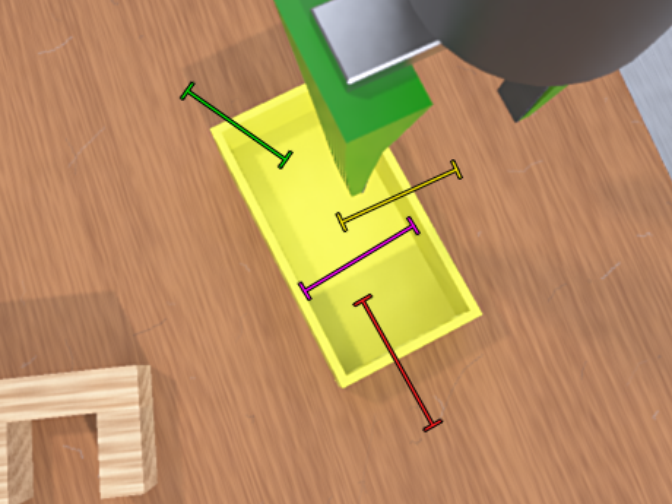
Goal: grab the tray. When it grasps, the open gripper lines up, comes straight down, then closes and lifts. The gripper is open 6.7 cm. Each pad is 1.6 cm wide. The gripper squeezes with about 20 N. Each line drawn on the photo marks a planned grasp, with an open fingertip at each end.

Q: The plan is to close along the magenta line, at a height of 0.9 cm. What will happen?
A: A finger hits the tray on the way in.
